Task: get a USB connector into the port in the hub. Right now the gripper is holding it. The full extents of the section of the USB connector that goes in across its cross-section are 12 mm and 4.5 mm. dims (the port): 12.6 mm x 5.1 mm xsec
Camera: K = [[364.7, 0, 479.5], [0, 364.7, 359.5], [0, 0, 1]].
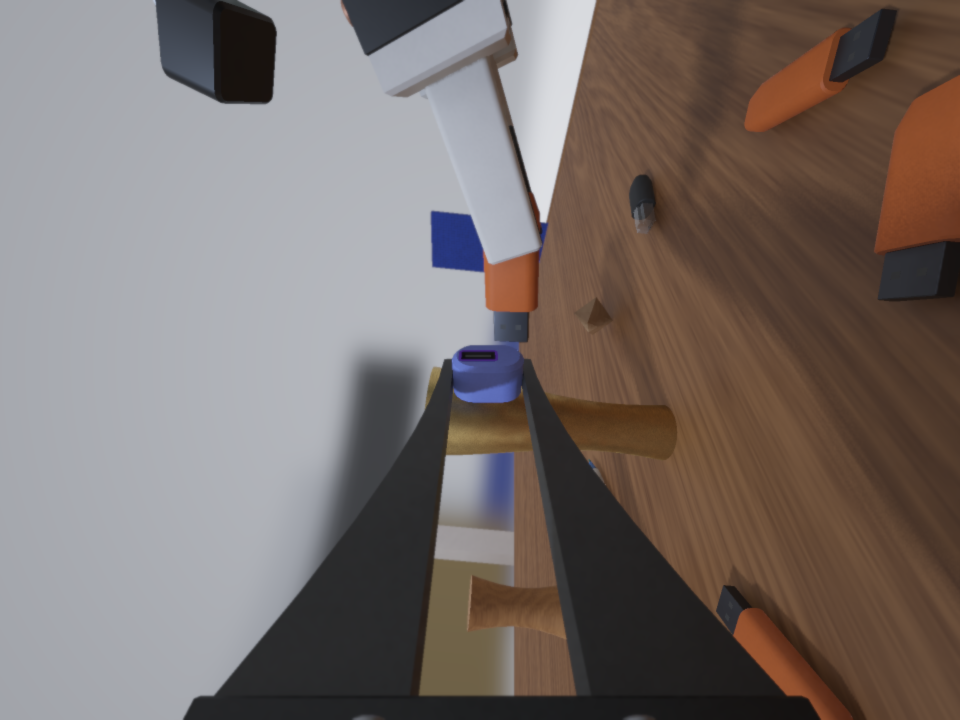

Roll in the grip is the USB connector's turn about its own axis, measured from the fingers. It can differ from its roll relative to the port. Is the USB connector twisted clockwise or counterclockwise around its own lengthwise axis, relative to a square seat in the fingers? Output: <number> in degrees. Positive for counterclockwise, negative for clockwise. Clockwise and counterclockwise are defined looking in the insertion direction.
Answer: -5

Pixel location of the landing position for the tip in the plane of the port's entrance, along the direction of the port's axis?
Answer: (510, 355)

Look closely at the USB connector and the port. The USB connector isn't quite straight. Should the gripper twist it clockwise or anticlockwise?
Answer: anticlockwise

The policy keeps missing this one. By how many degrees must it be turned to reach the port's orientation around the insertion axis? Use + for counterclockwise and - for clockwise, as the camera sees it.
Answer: 13°

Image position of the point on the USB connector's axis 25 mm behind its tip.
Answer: (511, 270)

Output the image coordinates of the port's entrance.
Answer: (478, 355)

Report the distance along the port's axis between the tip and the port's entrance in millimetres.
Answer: 7 mm

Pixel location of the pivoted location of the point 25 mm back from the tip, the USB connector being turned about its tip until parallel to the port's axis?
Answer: (515, 274)

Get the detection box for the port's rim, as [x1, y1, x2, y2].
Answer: [461, 351, 495, 359]

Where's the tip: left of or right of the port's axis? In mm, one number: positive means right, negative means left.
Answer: 12

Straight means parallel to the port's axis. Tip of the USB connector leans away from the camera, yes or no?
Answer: No

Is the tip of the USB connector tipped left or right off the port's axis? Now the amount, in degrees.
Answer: right, 3°

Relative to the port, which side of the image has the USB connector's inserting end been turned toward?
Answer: Right

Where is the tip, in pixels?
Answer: (511, 339)

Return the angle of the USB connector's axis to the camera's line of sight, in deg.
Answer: 66°

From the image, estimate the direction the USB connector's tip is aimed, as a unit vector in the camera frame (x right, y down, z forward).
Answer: [0.04, 0.89, 0.45]
